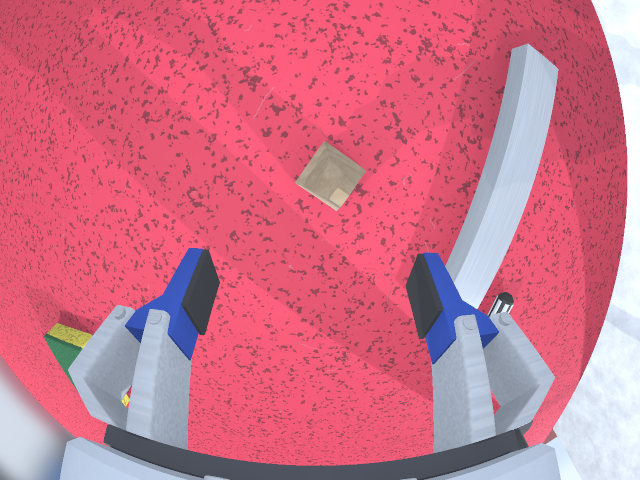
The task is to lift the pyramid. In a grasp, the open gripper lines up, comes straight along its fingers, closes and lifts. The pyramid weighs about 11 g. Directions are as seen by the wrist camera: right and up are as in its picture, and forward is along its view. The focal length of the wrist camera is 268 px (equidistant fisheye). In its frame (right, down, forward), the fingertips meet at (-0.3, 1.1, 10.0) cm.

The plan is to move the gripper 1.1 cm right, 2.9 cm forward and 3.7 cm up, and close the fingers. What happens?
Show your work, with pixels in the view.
Open fingertips: (258, 185) and (411, 190)
Their height above the table: 1.8 cm
Way in: clear.
The fingers overlap it by 3.2 cm from their tips.
Width at the pads: 2.7 cm
Once gripped, the pads press on it about 15° from head-on.
Weight: about 11 g
Center of mass: (332, 180)
The pads can hold that.
Answer: It's held firmly, and lifts cleanly.

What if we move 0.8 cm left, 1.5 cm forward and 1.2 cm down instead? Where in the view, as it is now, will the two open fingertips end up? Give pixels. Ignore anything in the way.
(213, 288) and (383, 292)

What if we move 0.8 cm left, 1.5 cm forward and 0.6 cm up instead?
(210, 248) and (382, 252)

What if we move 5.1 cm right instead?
(345, 267) and (509, 265)

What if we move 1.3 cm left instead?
(186, 264) and (379, 269)
